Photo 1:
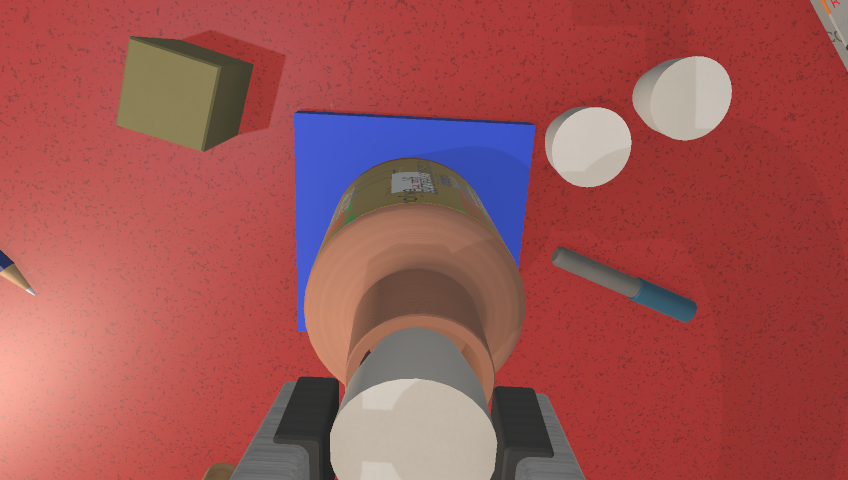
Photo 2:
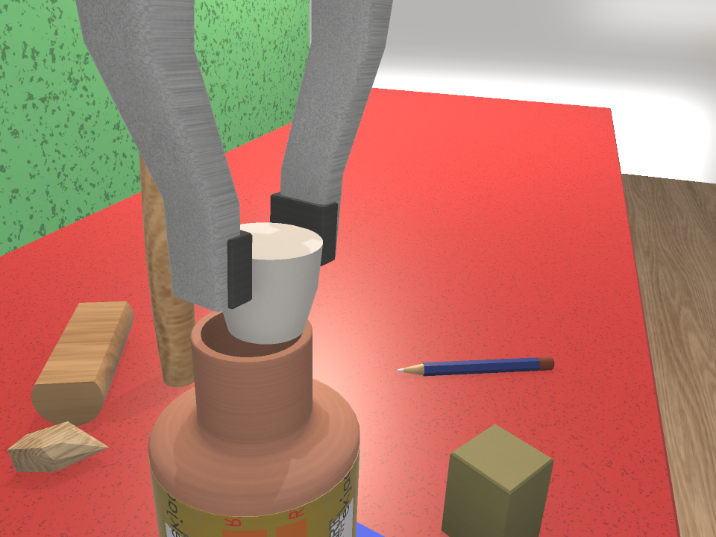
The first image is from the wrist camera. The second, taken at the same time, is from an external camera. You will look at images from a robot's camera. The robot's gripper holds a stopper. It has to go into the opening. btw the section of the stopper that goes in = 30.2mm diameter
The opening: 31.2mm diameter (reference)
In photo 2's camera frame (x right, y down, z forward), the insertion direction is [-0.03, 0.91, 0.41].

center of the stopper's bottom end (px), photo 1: (416, 371)
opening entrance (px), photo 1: (420, 382)
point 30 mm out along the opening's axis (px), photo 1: (426, 471)
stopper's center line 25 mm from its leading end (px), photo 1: (413, 441)
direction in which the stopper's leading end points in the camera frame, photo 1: [0.03, -0.31, 0.95]
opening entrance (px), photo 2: (252, 330)
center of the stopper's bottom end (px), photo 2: (266, 325)
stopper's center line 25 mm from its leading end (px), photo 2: (267, 249)
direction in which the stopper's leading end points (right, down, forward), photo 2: [-0.07, 0.93, 0.37]
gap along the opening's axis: 2.5 mm
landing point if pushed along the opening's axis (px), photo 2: (266, 333)
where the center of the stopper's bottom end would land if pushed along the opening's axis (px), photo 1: (416, 365)
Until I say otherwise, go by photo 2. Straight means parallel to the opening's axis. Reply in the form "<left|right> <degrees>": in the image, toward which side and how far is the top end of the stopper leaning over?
right 2
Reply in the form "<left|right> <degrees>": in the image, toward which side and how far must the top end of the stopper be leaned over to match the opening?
left 2
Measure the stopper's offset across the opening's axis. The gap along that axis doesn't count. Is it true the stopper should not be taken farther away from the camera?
No
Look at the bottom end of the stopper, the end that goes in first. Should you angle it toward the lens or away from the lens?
away
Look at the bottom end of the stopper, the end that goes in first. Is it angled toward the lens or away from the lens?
toward
